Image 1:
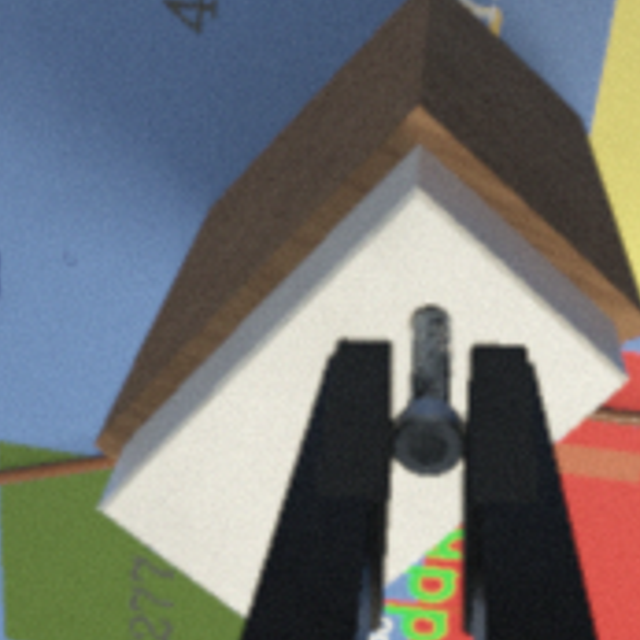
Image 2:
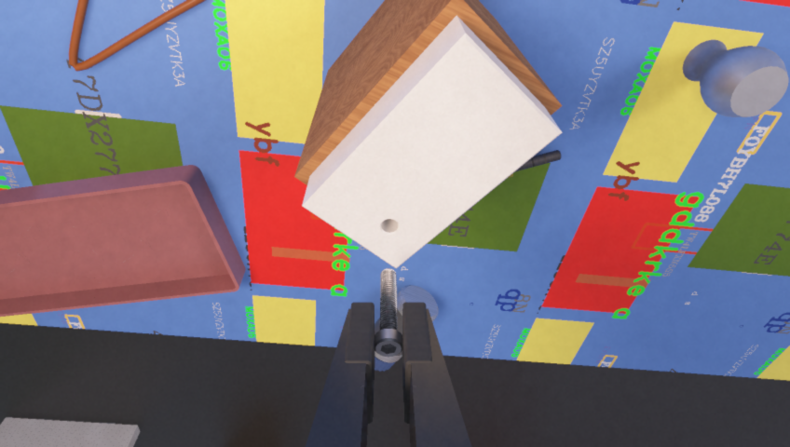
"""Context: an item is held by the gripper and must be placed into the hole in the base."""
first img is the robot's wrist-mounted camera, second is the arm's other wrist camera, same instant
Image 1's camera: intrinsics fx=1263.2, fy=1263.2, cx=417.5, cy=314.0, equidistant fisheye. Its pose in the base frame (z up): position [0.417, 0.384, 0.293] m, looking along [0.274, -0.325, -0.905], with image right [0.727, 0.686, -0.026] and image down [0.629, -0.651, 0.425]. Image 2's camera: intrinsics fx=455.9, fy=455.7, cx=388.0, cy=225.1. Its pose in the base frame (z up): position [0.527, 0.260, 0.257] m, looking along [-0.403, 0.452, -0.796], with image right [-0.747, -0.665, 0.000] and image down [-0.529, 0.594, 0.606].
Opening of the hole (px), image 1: [429, 324]
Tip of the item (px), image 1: [432, 327]
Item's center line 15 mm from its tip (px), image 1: [430, 385]
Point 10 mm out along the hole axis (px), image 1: [428, 357]
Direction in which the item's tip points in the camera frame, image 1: [0.03, -0.42, 0.91]
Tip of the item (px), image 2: [388, 274]
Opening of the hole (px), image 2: [389, 226]
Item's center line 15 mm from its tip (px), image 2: [388, 310]
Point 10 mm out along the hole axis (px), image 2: [389, 246]
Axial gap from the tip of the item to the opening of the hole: 15 mm
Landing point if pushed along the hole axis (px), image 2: [388, 242]
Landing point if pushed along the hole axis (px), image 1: [434, 277]
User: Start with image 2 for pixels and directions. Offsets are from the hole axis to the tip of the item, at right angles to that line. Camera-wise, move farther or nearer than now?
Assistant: Nearer
